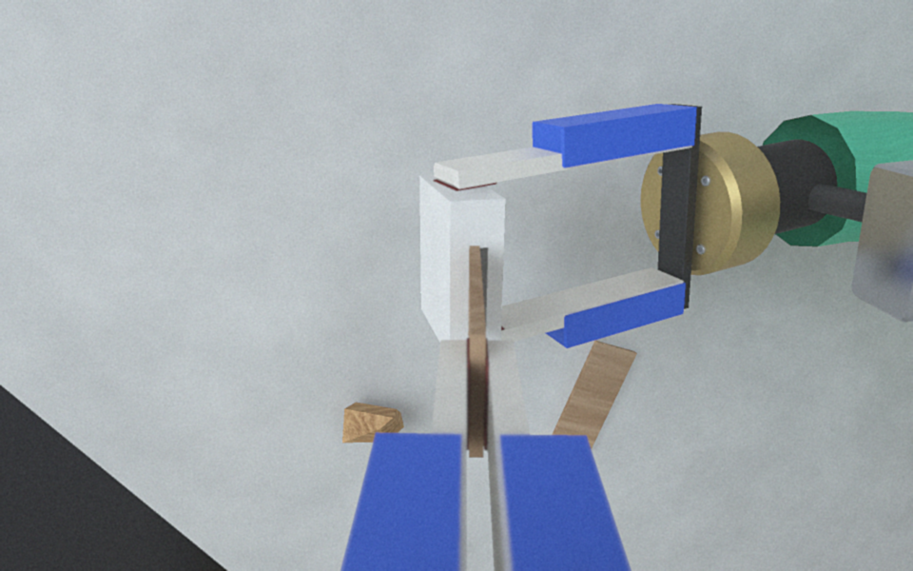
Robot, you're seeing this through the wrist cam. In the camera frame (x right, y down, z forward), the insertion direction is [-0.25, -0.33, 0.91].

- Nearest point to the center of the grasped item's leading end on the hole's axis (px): (482, 292)
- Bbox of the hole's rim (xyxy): [475, 247, 488, 334]
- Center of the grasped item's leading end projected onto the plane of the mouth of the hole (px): (473, 289)
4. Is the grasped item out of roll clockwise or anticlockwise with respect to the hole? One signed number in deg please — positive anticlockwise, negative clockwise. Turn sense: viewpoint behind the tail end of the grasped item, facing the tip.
0
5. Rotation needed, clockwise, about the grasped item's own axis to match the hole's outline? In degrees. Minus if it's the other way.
0
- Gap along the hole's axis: 0.001 m
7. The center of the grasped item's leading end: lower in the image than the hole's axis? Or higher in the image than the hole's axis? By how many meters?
Higher, 0.002 m
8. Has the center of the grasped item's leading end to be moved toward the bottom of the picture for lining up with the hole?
Yes
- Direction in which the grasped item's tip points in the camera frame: [0.02, -0.32, 0.95]
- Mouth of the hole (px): (481, 292)
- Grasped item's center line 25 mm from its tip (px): (474, 312)
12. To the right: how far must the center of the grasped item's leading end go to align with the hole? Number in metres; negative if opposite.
0.003
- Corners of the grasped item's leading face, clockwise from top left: (469, 245), (479, 245), (478, 332), (468, 332)
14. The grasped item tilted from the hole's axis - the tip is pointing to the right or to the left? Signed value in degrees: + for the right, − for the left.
15
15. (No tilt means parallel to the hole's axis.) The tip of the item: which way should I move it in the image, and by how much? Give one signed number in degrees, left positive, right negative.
15°
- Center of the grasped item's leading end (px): (473, 289)
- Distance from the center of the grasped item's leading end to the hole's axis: 0.004 m
